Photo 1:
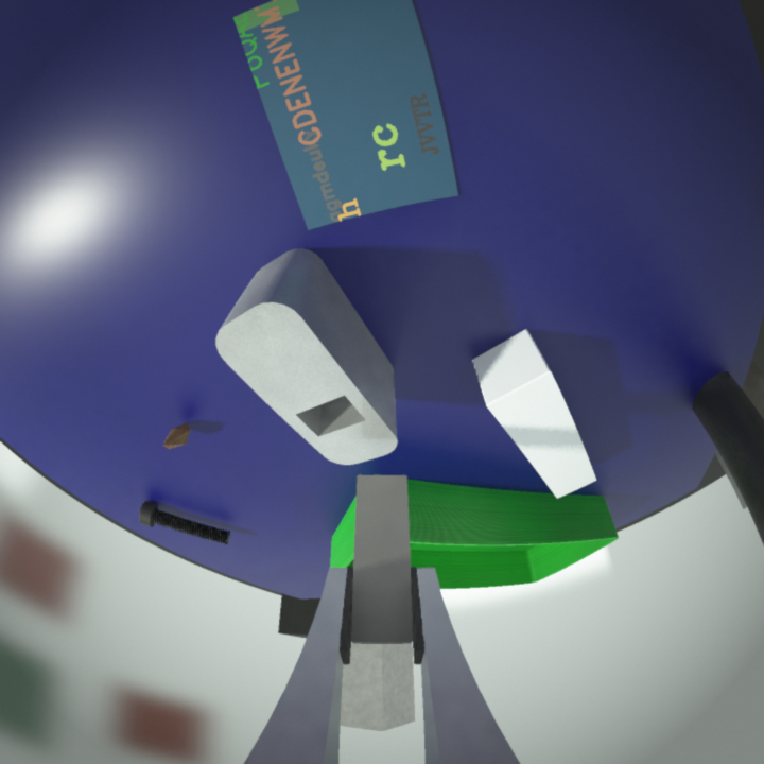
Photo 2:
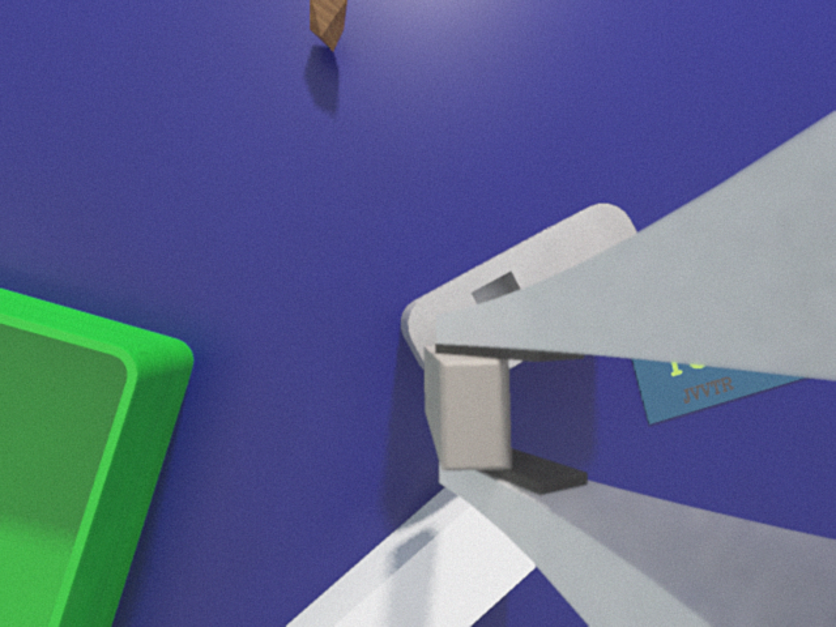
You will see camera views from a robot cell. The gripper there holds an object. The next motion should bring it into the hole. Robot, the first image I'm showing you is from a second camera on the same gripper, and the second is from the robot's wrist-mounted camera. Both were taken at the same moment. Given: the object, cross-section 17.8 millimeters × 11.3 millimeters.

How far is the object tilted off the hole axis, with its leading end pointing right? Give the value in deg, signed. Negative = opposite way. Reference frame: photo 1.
0.4

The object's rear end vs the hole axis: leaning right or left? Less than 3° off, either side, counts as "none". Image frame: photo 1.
none

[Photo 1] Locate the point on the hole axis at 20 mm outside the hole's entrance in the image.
x=324, y=465

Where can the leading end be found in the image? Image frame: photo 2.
x=444, y=377

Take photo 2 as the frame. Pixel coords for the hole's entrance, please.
x=507, y=311

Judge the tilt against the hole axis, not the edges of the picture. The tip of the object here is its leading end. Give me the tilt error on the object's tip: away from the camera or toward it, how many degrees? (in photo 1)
Toward the camera, 3.2°

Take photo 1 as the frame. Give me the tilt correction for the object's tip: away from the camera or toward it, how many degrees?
Away from the camera, 3.2°

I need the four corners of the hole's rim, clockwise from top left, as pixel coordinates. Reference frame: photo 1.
x=295, y=414, x=344, y=395, x=366, y=420, x=318, y=436

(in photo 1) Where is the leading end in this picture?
x=382, y=481

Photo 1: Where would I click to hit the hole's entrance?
x=330, y=417

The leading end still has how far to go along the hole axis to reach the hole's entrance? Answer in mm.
13.3 mm

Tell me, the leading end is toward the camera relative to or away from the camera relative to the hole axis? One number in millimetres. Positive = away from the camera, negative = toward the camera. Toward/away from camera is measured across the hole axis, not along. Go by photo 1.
19.8

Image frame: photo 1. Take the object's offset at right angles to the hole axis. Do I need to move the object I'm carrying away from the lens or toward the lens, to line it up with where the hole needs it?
I need to move it toward the lens.

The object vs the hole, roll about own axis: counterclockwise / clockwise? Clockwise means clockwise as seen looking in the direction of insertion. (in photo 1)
clockwise

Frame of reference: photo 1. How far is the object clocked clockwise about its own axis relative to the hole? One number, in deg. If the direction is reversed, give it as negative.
27.4

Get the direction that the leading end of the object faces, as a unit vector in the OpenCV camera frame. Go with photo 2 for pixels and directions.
[-0.03, 0.02, 1.00]

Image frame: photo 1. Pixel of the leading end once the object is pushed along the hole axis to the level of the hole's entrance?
x=381, y=452

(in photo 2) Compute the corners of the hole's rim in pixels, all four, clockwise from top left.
x=470, y=292, x=511, y=270, x=543, y=330, x=503, y=352

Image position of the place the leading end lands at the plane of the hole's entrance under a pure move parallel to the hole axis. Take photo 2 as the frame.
x=438, y=372

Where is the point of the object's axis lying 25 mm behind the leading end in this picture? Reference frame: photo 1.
x=382, y=545

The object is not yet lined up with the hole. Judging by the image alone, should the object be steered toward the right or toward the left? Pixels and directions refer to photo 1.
Toward the left

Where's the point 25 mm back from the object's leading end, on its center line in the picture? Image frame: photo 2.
x=454, y=389

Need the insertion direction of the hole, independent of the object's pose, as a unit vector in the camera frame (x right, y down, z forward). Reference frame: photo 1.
[-0.01, -0.68, 0.73]

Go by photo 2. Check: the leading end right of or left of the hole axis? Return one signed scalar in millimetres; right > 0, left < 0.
-20.9

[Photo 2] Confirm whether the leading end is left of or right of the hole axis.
left
